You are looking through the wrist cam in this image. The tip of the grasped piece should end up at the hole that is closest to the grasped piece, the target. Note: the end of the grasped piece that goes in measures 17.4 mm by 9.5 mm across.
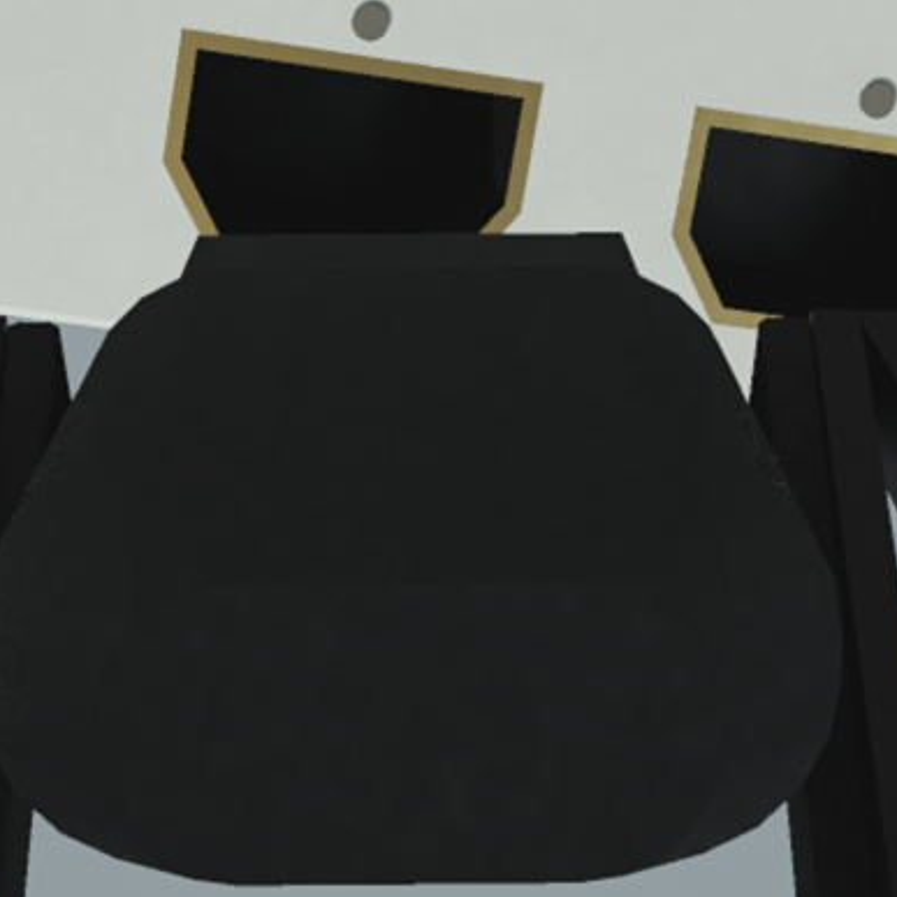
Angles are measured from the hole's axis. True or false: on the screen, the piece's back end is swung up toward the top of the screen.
True
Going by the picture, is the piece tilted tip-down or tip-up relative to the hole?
tip-down
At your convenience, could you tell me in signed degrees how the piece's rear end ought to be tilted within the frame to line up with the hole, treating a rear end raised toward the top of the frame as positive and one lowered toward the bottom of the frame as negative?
-3°
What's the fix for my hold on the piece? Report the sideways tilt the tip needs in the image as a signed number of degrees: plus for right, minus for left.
-5°
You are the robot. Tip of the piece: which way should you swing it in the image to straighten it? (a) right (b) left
b
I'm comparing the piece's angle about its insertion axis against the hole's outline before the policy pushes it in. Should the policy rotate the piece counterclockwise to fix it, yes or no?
No.
